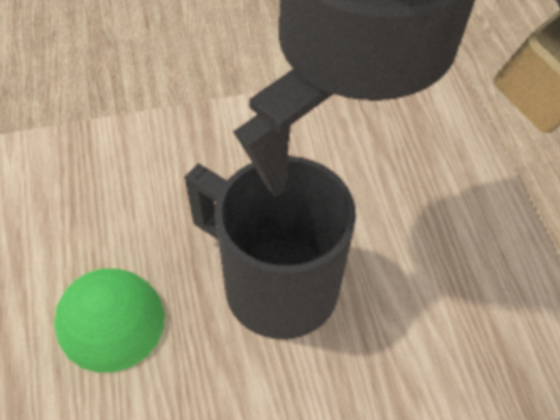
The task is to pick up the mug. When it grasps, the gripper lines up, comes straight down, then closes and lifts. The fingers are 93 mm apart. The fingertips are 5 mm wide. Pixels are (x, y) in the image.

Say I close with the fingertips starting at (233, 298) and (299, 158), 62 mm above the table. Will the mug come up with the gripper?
Yes.
